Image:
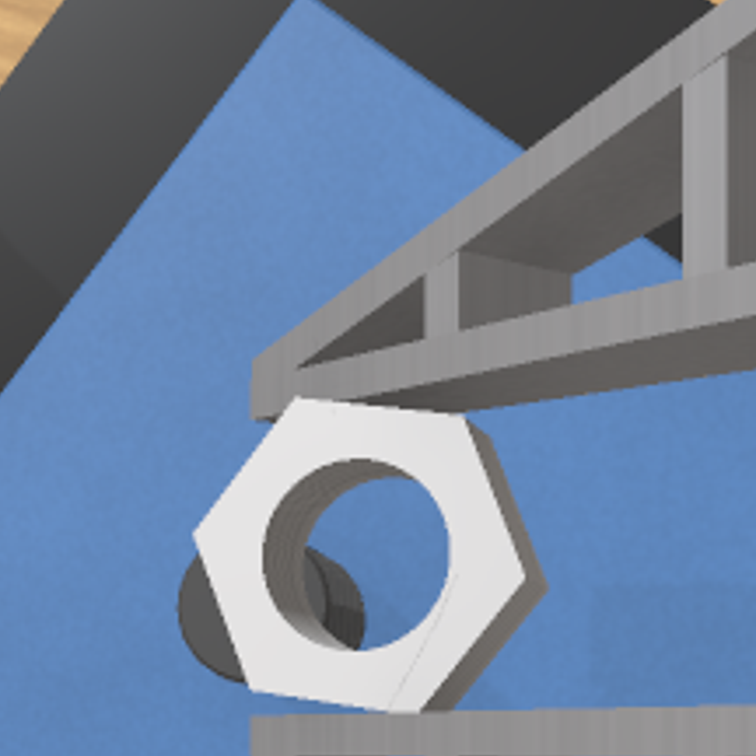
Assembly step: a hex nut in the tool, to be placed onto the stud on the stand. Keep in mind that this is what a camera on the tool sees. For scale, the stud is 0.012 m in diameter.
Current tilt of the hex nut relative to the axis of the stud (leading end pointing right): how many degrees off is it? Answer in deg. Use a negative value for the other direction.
5

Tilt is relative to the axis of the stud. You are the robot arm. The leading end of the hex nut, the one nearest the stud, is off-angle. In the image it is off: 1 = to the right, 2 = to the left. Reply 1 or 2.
1

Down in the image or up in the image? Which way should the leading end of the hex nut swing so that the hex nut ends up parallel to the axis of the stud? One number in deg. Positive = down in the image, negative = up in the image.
0

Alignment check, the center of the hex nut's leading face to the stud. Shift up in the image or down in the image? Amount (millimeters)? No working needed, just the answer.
Down, 2 mm

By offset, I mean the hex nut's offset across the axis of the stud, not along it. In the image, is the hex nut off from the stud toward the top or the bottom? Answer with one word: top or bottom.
top

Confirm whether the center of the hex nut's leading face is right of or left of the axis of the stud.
Right

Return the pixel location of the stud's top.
(252, 605)

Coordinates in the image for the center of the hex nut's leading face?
(389, 567)

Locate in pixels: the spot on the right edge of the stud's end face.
(329, 604)

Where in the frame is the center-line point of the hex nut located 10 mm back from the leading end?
(355, 555)

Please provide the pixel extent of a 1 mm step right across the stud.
13.3

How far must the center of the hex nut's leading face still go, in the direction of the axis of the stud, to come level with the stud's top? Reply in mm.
Unclear when looking along the axis: roughly 0 to 14 mm. A side view would settle it.

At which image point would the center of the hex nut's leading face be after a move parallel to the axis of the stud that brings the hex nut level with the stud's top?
(403, 577)

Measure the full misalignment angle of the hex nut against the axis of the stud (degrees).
5°
